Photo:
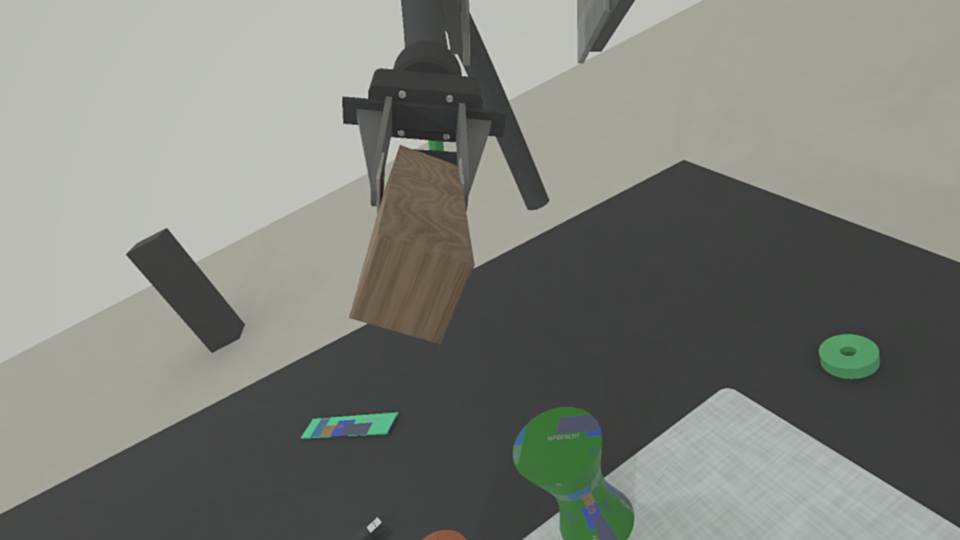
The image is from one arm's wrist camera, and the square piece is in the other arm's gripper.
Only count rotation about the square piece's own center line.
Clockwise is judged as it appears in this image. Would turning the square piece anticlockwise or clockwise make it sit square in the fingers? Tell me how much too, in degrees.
Anticlockwise, 16°
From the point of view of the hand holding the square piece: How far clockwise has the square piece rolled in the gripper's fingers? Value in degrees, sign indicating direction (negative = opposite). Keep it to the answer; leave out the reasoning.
-16
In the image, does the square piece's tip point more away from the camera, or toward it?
Toward
